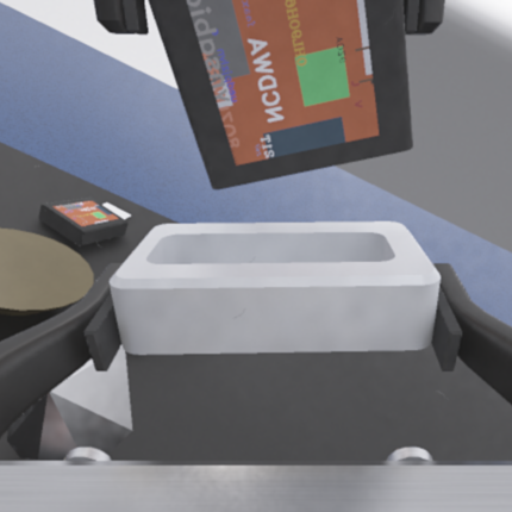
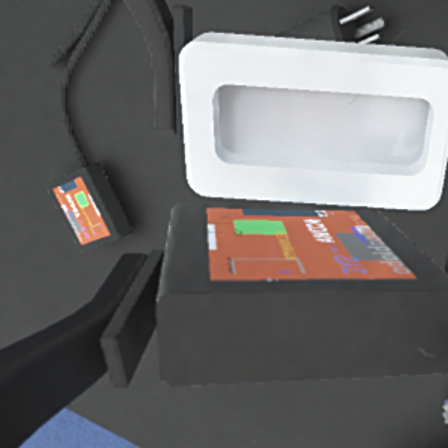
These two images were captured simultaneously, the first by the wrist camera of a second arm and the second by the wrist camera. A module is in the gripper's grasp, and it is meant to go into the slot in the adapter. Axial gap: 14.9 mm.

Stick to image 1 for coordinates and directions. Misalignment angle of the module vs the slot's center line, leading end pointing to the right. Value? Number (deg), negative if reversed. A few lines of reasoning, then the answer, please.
Leading end at (309,159)
30 mm back along its center line: (281,22)
If it were straight, that would be at (310,19)
The difference has a component of 28.6 px to the left
At about 4.66 px/mm, that's 28.6 / 4.66 = 6.1 mm
Its back end leans asin(6.1 / 30) = 12° that way, so its leading end points to the right
Final answer: +12
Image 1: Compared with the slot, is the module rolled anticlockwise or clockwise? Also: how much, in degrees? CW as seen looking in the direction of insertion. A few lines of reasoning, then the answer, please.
Across its leading end, its midline runs from (215,179) to (408,138)
Matched to the slot, that would run from (214,180) to (408,138)
So it's rolled about 1° clockwise
Final answer: Clockwise, 1°
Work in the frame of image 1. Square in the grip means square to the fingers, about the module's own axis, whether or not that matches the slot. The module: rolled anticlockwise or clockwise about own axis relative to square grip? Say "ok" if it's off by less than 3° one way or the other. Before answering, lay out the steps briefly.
Across its leading end, its midline runs from (215,179) to (408,138)
Square in the fingers, that would run from (214,181) to (407,136)
So it's rolled about 4° clockwise
Final answer: Clockwise
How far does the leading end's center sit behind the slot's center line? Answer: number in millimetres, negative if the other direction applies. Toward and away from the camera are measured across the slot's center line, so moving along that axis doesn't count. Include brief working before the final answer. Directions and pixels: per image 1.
Image 1: leading end at (309,159), slot at (272,246)
Image 2: leading end at (278,236), slot at (322,132)
Let g be the gap along the axis, d the offset away from image 1's camera, and s the offset to the right in image 1
s ≈ 9.0 mm
In image 1 it looks 21.1 mm out along the axis: 0.94 g + 0.35 d - 0.02 s = 21.1
In image 2 it looks 24.7 mm out along the axis: 0.28 g + 0.96 d + 0.04 s = 24.7
Solving: g = 14.8 mm, d = 21.0 mm
Final answer: +21.0
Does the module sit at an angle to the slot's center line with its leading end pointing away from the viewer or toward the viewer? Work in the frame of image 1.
Away
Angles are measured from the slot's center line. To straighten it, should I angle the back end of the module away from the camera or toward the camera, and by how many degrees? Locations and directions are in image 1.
Away from the camera, 9 degrees
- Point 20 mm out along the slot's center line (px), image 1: (269,153)
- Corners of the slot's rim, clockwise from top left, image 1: (164,234), (382,231), (399,261), (141,264)
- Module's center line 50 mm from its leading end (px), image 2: (316,326)
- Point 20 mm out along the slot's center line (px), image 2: (320,159)
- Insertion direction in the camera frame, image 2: [0.00, -0.54, 0.84]
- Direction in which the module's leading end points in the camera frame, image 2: [-0.21, -0.40, 0.89]
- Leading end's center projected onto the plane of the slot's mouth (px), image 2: (283,211)
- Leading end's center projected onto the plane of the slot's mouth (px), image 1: (309,218)
